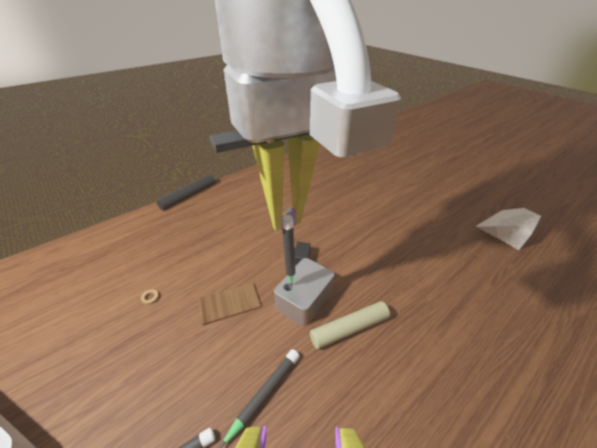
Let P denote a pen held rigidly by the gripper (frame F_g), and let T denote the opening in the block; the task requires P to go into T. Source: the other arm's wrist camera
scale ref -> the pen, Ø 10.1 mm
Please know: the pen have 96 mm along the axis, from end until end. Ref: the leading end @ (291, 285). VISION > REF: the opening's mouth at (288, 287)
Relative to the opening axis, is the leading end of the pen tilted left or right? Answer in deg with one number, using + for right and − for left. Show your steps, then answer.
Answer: Leading end at (291, 285)
50 mm back along its center line: (289, 254)
If it were straight, that would be at (291, 252)
The difference has a component of 1.8 px left
At about 1.05 px/mm, that's 1.8 / 1.05 = 1.7 mm
Its top leans asin(1.7 / 50) = 2° that way, so its leading end points right
Answer: 2
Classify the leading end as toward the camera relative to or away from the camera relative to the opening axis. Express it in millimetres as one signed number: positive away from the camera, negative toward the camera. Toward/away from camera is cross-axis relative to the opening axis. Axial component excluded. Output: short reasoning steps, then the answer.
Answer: Leading end at (291, 285), opening at (288, 287)
Gap along the axis ≈ 0.2 mm
Pushed straight in, it lands at (291, 285)
Its miss has a component of 1.8 px away from the camera
Scale that way ≈ 0.75 px/mm
Offset = 1.8 / 0.75 = 2.4 mm
Answer: 2.4
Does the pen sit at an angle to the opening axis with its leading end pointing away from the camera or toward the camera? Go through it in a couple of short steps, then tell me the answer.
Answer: If it were straight, the pen would be seen about 38° from end-on
It's seen about 36° from end-on
Its top leans 38 - 36 = 2° toward the camera, so its leading end points away from the camera
Answer: away
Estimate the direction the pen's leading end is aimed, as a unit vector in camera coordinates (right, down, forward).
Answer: [0.02, 0.72, 0.69]
